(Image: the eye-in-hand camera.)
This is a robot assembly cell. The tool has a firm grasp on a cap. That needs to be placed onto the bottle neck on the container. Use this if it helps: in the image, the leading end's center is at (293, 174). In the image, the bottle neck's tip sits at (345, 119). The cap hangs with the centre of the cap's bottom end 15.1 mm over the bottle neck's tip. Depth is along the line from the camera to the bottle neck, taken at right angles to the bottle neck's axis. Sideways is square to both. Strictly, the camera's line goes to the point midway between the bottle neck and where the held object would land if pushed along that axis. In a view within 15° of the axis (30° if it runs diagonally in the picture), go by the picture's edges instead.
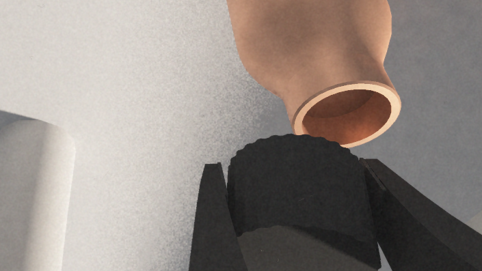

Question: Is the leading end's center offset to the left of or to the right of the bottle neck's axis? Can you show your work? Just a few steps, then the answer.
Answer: Leading end at (293, 174), bottle neck at (345, 119)
Gap along the axis ≈ 15.1 mm
Pushed straight on, it lands at (283, 137)
Its miss has a component of 65.3 px to the left
Scale that way ≈ 3.08 px/mm
Offset = 65.3 / 3.08 = 21.2 mm
Answer: Left
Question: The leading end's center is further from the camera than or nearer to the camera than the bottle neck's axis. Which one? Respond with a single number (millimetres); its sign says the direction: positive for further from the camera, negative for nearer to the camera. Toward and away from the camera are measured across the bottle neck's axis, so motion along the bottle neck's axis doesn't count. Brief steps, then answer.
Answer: Leading end at (293, 174), bottle neck at (345, 119)
Gap along the axis ≈ 15.1 mm
Pushed straight on, it lands at (283, 137)
Its miss has a component of 1.1 px further from the camera
Scale that way ≈ 1.78 px/mm
Offset = 1.1 / 1.78 = 0.6 mm
Answer: +0.6
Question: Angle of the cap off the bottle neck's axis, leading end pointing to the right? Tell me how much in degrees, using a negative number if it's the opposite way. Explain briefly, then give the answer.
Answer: Leading end at (293, 174)
20 mm back along its center line: (296, 232)
If it were straight, that would be at (309, 233)
The difference has a component of 11.3 px to the left
At about 3.52 px/mm, that's 11.3 / 3.52 = 3.2 mm
Its back end leans asin(3.2 / 20) = 9° that way, so its leading end points to the right
Answer: +9
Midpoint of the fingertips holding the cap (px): (287, 182)
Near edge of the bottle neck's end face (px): (337, 87)
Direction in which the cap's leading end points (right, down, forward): [0.16, -0.69, 0.71]
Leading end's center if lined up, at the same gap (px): (361, 156)
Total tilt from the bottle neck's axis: 10°
